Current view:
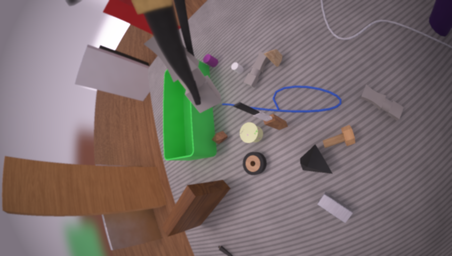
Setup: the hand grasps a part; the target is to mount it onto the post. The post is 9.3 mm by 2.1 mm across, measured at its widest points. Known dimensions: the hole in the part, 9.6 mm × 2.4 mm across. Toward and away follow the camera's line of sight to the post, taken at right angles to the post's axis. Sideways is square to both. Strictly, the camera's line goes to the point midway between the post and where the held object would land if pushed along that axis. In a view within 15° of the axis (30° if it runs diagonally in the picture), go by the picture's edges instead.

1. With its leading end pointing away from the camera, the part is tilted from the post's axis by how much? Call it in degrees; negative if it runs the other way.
-15
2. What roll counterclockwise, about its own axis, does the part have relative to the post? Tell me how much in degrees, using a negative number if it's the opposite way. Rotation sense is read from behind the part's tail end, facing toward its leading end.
10
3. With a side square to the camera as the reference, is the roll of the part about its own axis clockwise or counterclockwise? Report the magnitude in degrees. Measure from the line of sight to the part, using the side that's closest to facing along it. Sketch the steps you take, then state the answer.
Across its leading end, its midline runs from (200, 108) to (221, 98)
Square to the camera, that would run from (200, 110) to (220, 96)
So it's rolled about 19° clockwise
So: Clockwise, 19°
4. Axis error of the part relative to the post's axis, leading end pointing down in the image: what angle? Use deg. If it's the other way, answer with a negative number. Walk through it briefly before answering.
Leading end at (210, 103)
20 mm back along its center line: (197, 85)
If it were straight, that would be at (193, 97)
The difference has a component of 12.3 px up in the image
At about 1.27 px/mm, that's 12.3 / 1.27 = 9.7 mm
Its tail end leans asin(9.7 / 20) = 29° that way, so its leading end points down in the image
So: 29
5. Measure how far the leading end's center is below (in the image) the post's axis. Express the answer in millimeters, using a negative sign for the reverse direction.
8.4
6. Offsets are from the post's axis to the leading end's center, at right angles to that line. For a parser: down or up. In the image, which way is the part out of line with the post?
down
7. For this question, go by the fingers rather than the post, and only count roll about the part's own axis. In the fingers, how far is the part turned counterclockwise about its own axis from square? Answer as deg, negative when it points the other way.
10
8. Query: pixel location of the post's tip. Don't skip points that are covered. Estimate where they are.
(237, 104)
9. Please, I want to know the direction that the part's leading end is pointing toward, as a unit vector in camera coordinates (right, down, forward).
[0.48, 0.64, 0.60]
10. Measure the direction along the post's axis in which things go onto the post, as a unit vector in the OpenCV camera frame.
[0.59, 0.13, 0.79]
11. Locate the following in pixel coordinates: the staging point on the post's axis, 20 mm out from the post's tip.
(225, 99)
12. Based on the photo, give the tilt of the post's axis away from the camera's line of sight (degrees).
36°
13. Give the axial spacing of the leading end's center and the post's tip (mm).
35.1 mm
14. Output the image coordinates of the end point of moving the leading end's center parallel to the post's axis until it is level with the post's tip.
(233, 112)
